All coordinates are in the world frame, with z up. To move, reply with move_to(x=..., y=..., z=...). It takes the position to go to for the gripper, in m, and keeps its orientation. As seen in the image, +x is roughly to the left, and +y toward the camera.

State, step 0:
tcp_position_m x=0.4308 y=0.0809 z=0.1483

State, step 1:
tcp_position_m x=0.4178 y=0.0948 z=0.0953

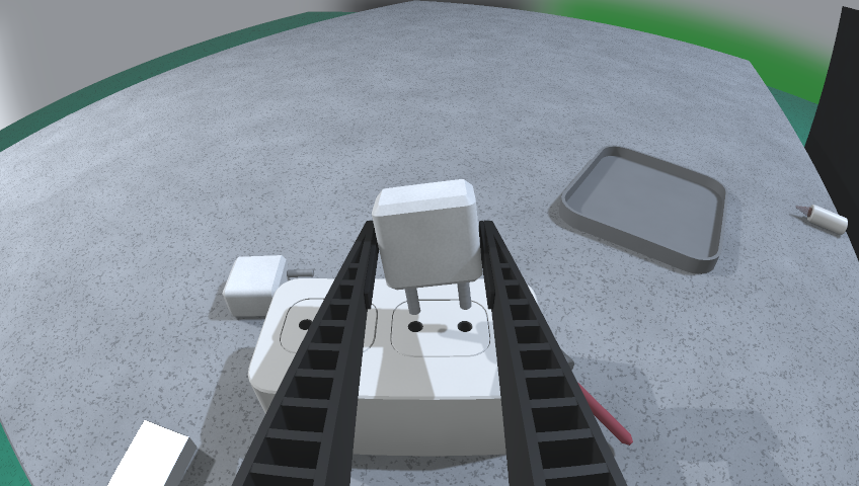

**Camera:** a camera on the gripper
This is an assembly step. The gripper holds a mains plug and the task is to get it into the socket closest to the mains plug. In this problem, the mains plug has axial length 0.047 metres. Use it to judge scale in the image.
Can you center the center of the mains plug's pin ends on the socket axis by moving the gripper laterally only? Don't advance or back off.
move_to(x=0.4177, y=0.0951, z=0.0953)

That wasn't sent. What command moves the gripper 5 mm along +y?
move_to(x=0.4178, y=0.0998, z=0.0953)
